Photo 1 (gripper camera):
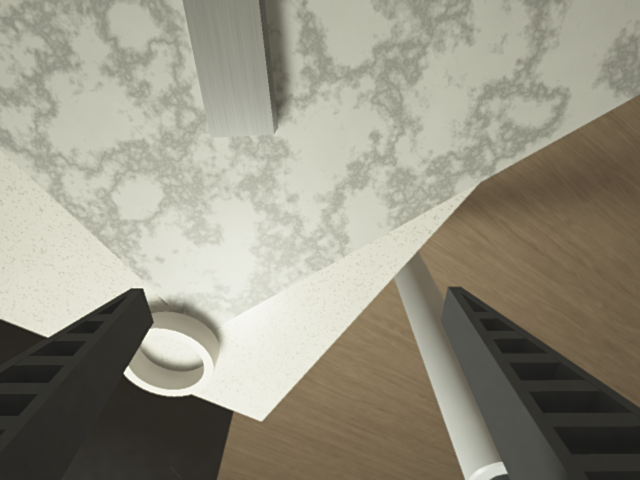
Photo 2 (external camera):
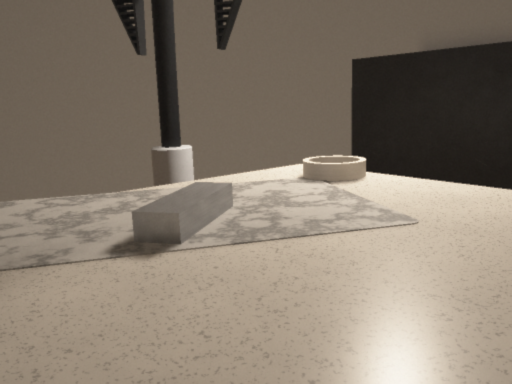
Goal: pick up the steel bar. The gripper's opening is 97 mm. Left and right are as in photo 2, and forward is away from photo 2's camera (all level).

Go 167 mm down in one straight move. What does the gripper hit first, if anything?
Nothing
